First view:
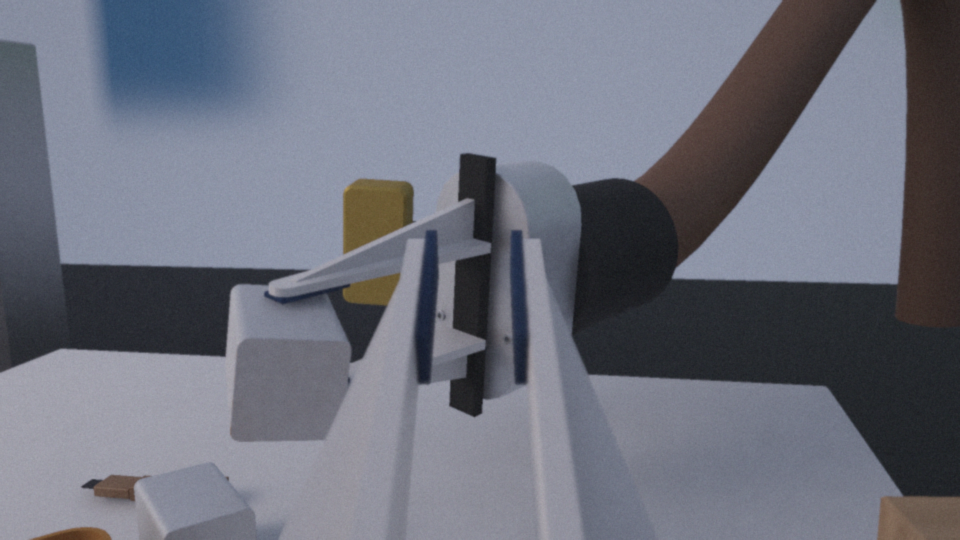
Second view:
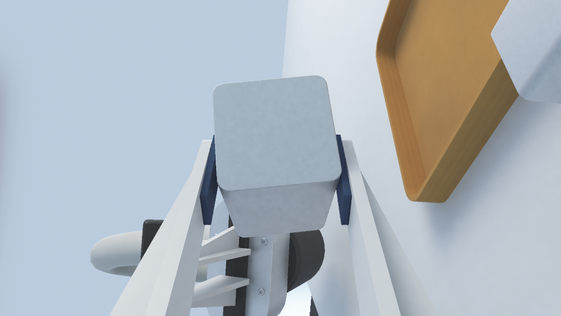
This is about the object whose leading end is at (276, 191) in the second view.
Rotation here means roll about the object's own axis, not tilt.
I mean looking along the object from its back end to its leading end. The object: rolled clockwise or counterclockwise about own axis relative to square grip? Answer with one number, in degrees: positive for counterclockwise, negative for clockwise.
6
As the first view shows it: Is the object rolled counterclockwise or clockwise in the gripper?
Clockwise
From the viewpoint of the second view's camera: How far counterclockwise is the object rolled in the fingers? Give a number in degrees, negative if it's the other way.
6
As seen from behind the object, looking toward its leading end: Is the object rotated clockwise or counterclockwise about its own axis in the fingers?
Counterclockwise
